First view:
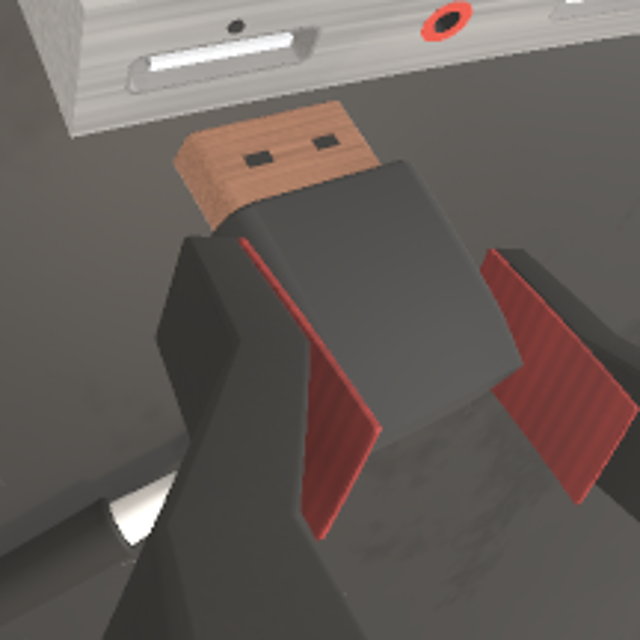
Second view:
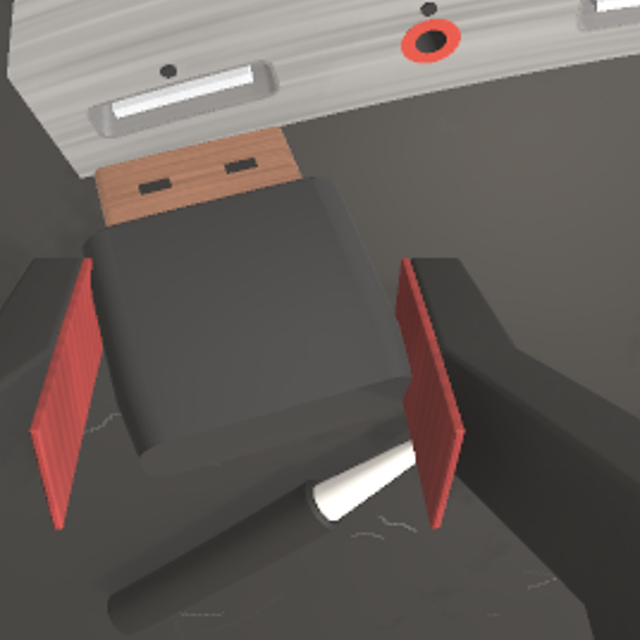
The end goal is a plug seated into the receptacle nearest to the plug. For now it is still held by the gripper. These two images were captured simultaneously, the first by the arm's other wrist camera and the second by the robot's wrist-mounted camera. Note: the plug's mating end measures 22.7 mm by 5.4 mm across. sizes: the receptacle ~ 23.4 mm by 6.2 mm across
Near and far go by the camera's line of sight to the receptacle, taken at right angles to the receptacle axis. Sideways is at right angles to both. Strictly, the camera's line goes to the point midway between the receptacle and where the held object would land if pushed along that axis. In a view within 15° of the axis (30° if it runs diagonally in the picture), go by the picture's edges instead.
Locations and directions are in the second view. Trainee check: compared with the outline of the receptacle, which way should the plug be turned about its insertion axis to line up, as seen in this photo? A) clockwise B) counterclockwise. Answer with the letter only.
B
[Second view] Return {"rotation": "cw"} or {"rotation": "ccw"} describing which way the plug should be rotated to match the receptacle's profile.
{"rotation": "ccw"}
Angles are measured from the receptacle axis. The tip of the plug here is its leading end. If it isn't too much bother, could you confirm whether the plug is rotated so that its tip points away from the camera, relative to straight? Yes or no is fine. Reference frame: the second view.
Yes
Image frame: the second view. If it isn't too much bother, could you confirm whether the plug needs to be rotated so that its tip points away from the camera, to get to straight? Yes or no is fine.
No
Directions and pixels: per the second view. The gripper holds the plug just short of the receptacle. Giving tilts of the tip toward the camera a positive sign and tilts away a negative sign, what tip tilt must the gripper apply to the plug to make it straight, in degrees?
+2°
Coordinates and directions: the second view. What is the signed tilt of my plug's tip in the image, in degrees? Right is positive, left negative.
-9°
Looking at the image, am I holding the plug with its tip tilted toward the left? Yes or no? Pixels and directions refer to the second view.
Yes
